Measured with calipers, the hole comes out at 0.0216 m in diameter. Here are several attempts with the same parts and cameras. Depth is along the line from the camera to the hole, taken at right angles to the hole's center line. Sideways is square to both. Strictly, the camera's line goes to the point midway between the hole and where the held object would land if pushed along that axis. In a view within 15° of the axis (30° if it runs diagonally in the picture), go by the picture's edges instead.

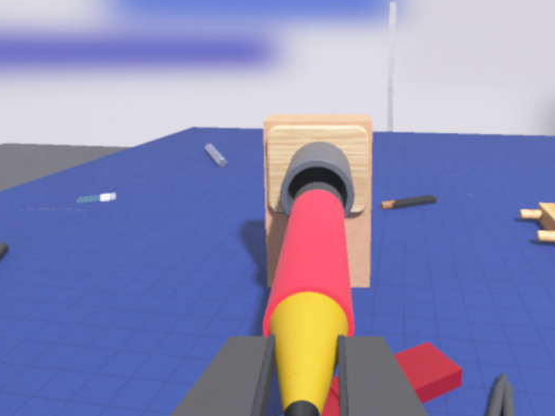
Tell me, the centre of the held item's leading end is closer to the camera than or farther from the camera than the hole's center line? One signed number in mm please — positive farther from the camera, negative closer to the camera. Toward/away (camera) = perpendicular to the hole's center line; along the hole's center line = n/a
2
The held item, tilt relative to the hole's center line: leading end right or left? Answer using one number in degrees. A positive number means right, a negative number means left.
0
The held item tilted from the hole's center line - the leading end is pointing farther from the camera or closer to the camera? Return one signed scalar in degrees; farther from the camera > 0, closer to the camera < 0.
0

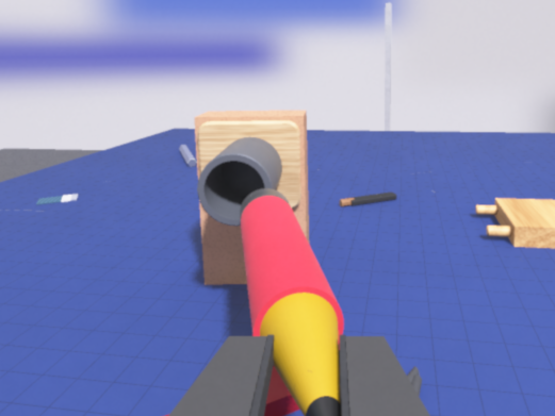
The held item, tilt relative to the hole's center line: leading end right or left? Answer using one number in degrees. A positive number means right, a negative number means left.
-11
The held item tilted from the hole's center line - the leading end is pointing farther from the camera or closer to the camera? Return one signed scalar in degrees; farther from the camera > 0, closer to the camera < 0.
7

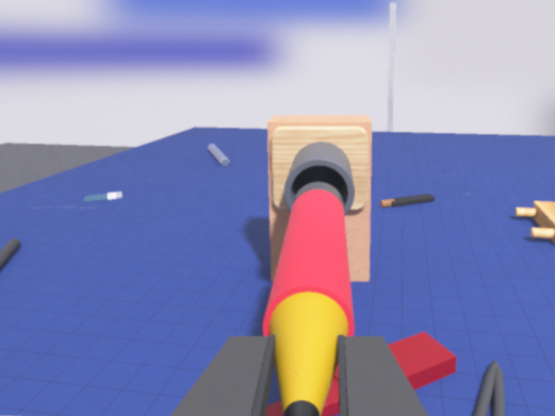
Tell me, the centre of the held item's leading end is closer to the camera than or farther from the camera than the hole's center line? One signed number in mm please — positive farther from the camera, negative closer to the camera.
0
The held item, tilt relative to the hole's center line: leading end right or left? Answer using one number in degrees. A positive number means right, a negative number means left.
0
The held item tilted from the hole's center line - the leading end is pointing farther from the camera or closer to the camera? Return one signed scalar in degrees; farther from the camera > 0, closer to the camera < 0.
0

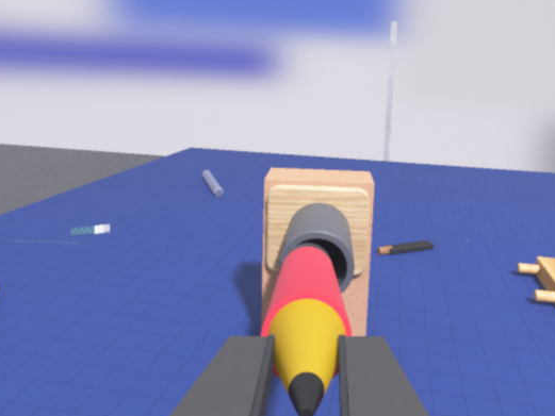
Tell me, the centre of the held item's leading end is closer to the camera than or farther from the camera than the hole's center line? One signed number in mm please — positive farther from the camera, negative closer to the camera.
-1
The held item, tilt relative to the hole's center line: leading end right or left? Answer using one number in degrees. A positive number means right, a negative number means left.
-1
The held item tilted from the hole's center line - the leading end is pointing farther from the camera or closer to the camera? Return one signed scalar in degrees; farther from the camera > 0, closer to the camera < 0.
14

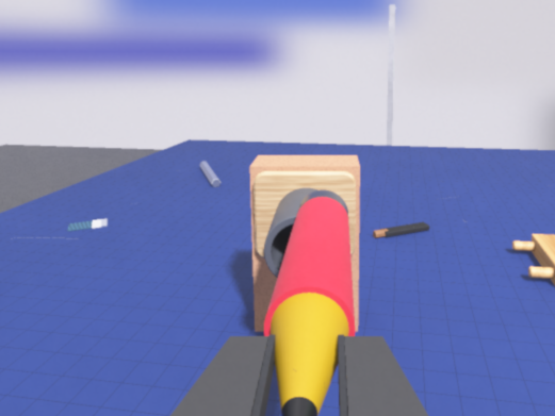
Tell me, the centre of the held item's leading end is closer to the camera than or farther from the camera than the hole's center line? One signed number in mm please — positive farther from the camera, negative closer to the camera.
-15
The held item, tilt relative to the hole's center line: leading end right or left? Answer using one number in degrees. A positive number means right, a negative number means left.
1
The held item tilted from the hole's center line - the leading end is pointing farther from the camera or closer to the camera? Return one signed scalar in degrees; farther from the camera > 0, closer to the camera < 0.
2

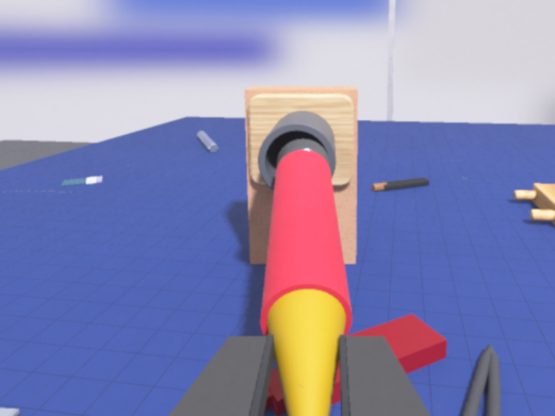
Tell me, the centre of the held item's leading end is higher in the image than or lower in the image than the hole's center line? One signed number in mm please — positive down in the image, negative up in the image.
0
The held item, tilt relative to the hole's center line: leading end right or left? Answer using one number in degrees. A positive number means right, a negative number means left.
-4
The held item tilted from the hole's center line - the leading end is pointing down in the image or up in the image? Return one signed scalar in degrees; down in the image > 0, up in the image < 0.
-11

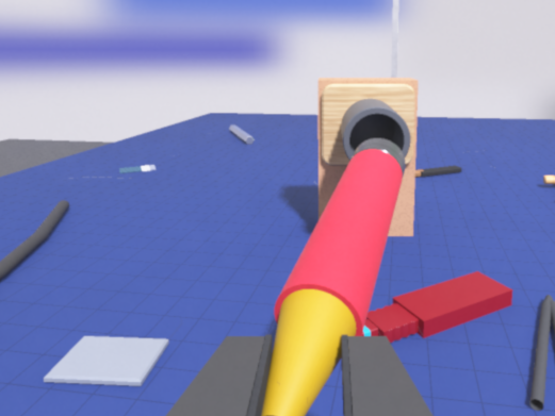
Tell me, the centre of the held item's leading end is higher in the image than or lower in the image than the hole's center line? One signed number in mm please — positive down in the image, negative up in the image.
1
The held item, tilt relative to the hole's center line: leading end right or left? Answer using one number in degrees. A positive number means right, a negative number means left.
15
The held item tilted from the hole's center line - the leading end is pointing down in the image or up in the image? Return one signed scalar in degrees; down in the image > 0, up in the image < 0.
-12

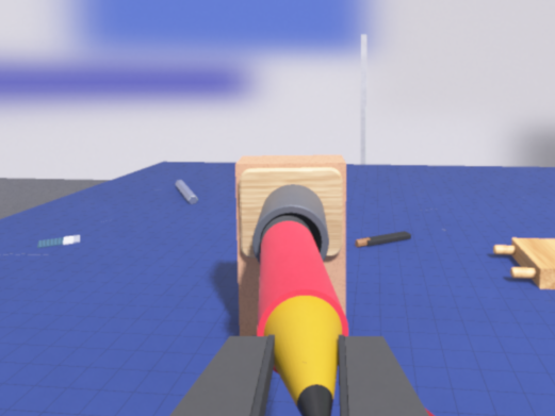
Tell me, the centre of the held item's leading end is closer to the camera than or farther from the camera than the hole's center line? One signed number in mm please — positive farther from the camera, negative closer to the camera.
-1
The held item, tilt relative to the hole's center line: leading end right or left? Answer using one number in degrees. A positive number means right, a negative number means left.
-4
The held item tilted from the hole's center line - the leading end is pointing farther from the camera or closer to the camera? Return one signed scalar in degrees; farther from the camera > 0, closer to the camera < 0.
5
